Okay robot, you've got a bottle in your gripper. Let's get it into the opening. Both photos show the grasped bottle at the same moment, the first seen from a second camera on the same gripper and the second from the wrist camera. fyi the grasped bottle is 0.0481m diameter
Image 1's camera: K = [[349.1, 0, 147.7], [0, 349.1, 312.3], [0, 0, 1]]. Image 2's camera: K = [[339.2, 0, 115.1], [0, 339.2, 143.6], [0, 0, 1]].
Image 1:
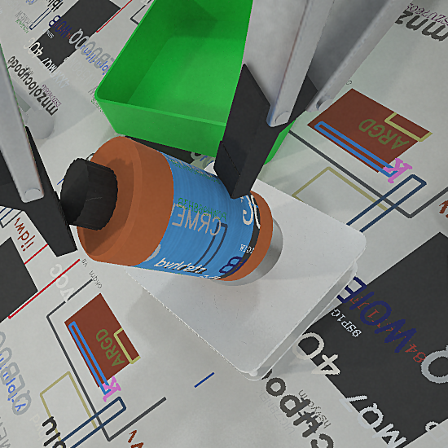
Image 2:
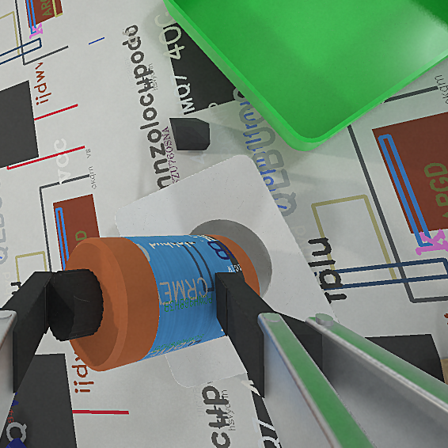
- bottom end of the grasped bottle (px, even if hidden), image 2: (220, 281)
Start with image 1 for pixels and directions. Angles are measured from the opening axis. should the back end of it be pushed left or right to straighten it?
right
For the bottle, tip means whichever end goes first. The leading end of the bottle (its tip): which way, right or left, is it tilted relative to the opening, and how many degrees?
Right, 32°
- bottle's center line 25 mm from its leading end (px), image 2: (187, 286)
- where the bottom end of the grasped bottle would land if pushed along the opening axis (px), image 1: (240, 252)
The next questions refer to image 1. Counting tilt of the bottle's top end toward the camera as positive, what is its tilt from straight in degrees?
4°
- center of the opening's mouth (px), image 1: (236, 245)
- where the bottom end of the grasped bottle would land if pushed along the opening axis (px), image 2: (223, 274)
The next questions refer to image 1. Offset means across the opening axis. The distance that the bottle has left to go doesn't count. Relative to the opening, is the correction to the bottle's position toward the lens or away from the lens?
Away from the lens
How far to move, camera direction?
5.5 mm away from the camera.
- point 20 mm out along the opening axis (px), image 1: (230, 227)
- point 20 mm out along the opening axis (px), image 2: (220, 270)
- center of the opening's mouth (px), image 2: (223, 264)
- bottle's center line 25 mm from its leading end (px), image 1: (202, 227)
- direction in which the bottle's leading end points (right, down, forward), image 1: [0.79, 0.04, 0.61]
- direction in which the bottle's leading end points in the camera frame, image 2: [0.81, 0.13, 0.56]
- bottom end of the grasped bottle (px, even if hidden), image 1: (235, 236)
